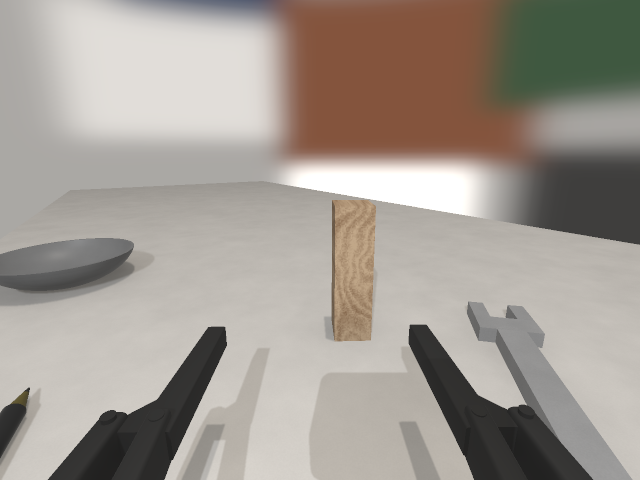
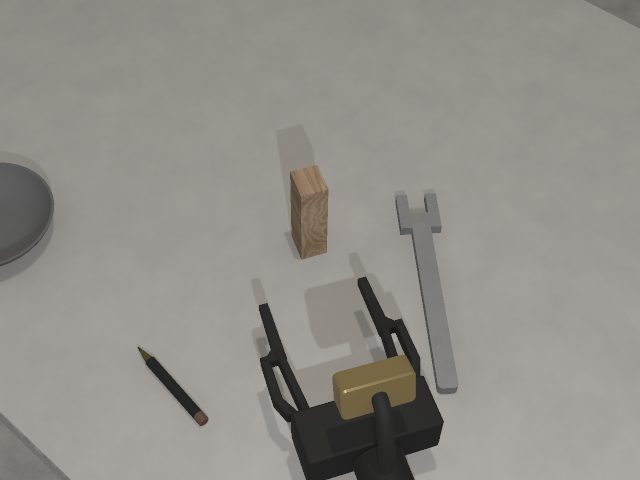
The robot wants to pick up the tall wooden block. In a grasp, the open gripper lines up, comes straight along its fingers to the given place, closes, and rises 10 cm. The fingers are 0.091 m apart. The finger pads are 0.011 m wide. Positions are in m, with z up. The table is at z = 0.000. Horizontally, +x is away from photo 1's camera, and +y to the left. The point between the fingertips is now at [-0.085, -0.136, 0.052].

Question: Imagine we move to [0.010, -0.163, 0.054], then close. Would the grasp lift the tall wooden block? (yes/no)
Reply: yes

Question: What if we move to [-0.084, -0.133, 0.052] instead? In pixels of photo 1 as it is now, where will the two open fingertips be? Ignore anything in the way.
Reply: [220, 335] and [402, 333]

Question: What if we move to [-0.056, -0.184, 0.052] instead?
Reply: [322, 309] and [478, 308]

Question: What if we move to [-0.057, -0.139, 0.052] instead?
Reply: [245, 310] and [402, 308]
